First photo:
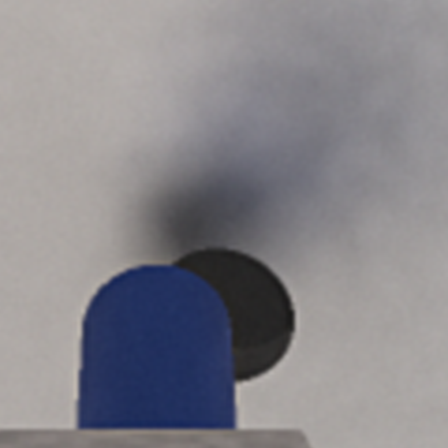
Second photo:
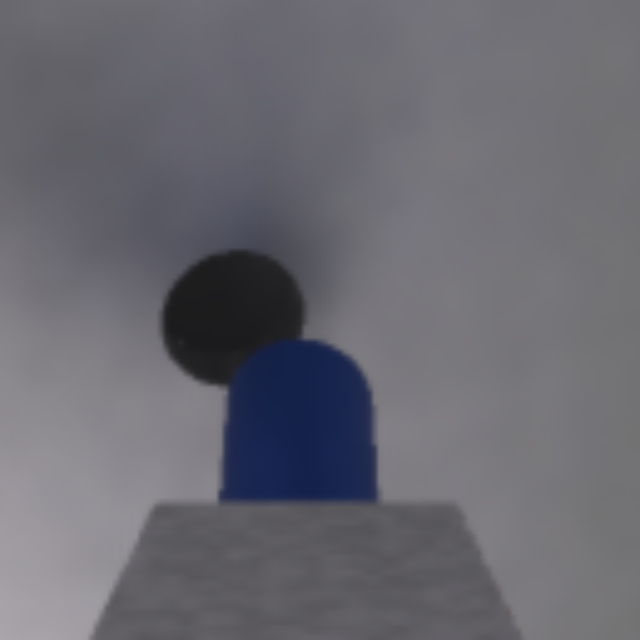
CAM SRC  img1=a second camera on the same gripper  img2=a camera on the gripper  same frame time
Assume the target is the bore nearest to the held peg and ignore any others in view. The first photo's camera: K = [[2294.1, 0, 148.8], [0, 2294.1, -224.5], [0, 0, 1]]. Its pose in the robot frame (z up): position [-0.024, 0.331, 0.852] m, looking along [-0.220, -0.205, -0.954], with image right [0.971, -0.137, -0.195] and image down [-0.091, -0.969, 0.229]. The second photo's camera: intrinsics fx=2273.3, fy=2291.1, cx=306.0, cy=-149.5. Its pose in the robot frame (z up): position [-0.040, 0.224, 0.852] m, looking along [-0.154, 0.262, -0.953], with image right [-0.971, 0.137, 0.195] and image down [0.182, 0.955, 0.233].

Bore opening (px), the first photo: (222, 316)
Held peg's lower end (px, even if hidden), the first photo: (156, 322)
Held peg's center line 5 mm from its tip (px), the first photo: (156, 371)
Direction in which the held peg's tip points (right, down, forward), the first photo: [0.00, -0.24, 0.97]
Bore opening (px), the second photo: (233, 319)
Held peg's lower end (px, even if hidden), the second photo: (299, 396)
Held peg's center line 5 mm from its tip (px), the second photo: (299, 445)
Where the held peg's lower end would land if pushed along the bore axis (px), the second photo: (280, 350)
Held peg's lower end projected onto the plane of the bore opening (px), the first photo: (175, 276)
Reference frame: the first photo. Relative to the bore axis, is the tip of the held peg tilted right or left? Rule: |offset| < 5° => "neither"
Left
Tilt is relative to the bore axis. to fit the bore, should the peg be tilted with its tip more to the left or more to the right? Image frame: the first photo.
right
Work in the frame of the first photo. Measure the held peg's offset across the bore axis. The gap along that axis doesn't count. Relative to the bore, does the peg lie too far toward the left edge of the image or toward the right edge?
It lies too far toward the left edge.
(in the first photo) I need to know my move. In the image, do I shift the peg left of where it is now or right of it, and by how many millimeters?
Right of it, 3.0 mm
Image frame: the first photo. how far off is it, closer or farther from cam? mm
closer, 1.1 mm
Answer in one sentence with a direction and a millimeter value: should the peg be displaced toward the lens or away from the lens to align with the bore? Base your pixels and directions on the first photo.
It should be displaced 1.1 mm away from the lens.
